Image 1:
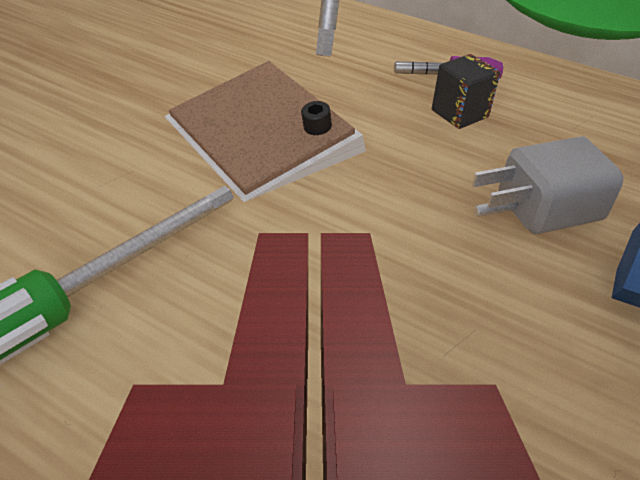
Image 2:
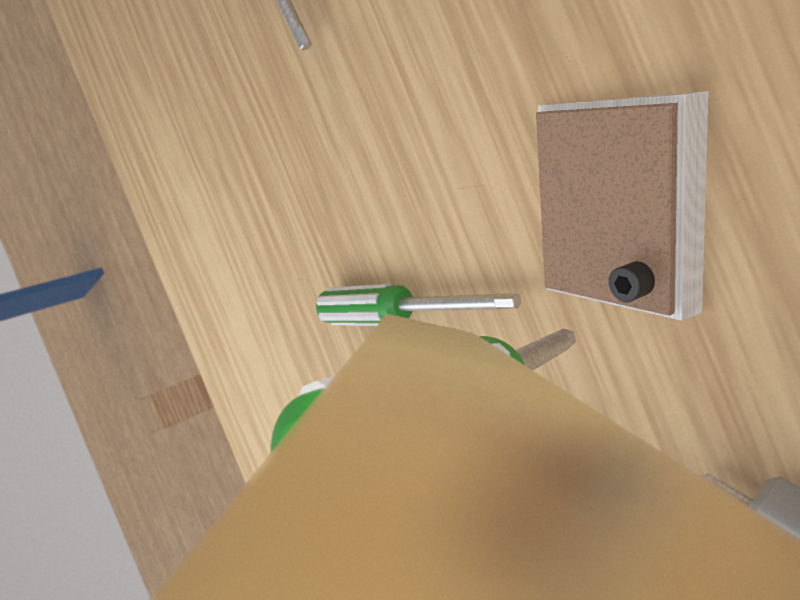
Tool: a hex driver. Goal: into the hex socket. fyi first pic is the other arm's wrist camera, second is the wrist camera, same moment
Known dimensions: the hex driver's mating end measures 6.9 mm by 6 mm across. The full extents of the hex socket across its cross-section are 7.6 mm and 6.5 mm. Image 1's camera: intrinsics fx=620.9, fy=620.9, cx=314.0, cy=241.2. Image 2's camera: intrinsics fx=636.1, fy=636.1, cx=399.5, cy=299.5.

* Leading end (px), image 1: (323, 55)
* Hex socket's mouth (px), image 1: (315, 109)
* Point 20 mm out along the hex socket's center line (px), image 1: (310, 70)
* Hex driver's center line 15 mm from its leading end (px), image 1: (328, 15)
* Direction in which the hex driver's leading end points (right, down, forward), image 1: [-0.12, 0.92, 0.37]
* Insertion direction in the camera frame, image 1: [0.11, 0.64, 0.76]
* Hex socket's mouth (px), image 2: (622, 285)
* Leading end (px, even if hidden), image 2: (566, 338)
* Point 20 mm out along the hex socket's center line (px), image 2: (585, 300)
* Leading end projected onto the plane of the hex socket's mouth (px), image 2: (625, 311)
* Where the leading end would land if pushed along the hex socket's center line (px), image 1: (330, 118)

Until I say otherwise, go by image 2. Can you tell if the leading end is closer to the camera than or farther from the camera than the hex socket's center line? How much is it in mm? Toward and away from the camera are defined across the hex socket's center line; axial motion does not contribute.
Farther, 4.0 mm

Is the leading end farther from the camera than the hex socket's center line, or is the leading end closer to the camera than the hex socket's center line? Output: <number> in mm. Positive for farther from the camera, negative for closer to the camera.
4.0

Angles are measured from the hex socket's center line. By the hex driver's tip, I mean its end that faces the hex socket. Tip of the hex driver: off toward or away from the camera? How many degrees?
Away, 31°

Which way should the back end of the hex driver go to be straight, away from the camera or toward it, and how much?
Away from the camera, 31 degrees.

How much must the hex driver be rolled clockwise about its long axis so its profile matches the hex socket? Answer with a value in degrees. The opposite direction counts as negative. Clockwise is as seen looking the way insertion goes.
-10

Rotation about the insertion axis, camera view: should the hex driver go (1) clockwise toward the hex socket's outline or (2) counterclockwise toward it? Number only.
2

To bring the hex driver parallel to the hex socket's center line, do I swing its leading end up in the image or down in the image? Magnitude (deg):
0 degrees

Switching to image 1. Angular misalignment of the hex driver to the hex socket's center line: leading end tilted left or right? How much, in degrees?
Left, 14 degrees
